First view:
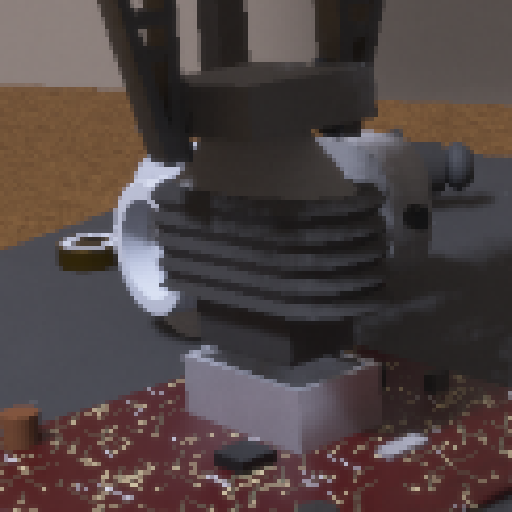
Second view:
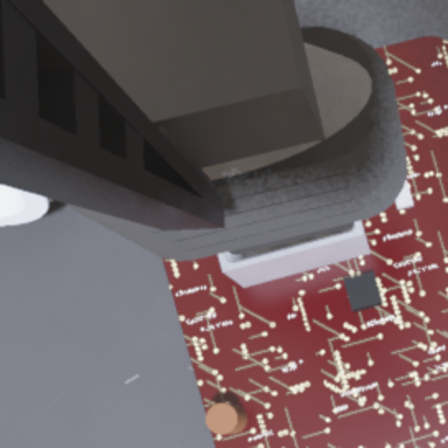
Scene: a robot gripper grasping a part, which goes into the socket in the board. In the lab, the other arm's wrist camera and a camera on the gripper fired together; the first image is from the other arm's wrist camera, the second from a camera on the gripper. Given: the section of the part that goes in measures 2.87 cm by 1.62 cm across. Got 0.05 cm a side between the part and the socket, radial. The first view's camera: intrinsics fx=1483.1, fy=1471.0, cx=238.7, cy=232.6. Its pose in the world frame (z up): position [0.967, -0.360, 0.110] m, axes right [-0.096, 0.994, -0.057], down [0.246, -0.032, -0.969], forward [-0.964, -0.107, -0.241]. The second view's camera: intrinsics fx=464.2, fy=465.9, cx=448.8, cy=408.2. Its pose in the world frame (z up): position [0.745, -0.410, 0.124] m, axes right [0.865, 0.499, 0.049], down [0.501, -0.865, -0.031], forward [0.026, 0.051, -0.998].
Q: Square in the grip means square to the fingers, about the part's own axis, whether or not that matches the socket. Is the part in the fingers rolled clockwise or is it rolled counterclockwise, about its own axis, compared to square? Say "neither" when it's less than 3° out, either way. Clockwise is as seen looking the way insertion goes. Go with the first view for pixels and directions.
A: counterclockwise

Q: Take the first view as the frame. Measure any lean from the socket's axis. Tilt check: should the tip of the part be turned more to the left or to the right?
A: left

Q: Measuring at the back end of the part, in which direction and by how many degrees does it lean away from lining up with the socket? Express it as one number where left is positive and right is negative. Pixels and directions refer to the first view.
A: +2°

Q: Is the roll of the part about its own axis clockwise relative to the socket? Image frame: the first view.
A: yes

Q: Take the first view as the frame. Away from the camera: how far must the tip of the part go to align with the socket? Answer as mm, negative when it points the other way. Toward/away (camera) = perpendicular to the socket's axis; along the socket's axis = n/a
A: 2.6

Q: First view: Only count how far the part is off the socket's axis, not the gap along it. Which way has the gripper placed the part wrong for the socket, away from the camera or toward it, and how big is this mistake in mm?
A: Toward the camera, 2.6 mm.

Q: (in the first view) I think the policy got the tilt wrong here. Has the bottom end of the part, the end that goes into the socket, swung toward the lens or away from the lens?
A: toward

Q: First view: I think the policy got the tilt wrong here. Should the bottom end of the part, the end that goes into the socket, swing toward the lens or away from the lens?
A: away
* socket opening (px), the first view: (279, 358)
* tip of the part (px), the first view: (277, 346)
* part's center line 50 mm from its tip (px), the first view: (251, 93)
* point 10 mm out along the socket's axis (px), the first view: (276, 310)
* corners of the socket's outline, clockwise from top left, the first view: (197, 353), (262, 333), (364, 363), (298, 386)
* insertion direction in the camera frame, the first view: [0.06, 0.97, 0.24]
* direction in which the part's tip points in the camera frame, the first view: [0.10, 0.98, 0.20]
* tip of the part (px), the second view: (287, 208)
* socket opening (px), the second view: (281, 209)
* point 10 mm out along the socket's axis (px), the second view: (267, 187)
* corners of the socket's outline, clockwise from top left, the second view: (209, 190), (333, 158), (353, 227), (229, 260)
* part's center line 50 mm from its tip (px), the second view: (137, 24)
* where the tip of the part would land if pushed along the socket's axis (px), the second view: (291, 215)
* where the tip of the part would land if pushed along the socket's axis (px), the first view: (278, 363)
